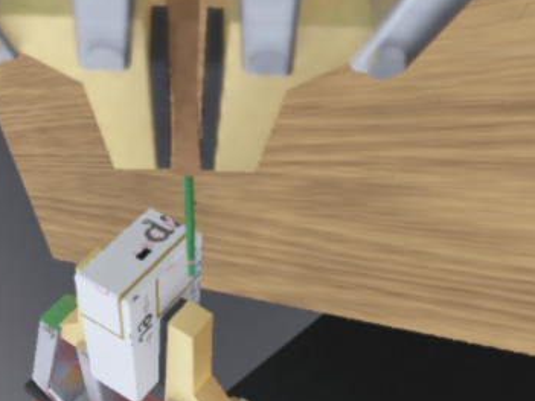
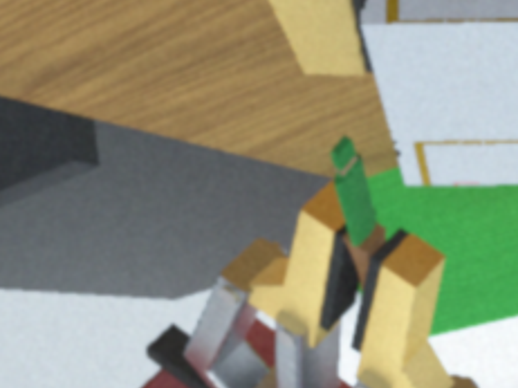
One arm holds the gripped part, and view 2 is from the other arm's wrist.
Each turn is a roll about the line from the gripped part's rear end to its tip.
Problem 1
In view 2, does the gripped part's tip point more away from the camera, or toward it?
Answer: toward
